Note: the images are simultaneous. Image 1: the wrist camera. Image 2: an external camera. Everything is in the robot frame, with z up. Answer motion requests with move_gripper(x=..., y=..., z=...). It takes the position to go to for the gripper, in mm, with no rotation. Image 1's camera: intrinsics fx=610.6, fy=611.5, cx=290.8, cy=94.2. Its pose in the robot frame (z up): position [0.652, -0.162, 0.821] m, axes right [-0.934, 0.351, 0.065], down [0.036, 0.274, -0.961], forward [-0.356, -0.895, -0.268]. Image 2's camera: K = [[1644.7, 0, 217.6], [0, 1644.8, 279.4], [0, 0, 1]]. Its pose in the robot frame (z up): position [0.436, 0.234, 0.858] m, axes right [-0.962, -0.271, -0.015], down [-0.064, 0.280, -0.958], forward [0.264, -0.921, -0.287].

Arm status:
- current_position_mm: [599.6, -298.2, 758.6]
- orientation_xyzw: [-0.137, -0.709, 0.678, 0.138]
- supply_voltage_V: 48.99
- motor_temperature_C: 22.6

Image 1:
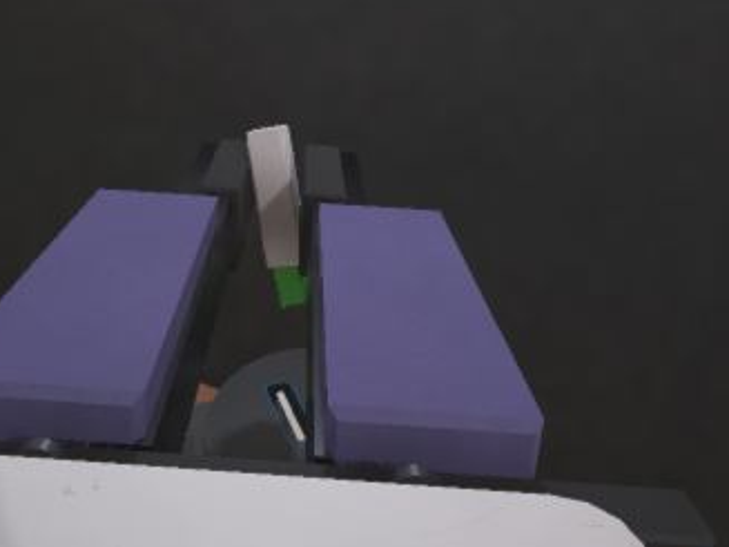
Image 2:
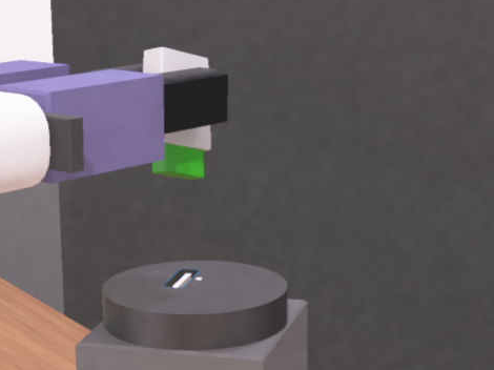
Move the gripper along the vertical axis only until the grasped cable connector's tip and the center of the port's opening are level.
move_gripper(x=599.6, y=-298.2, z=722.8)
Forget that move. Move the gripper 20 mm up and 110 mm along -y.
move_gripper(x=599.6, y=-408.2, z=778.6)
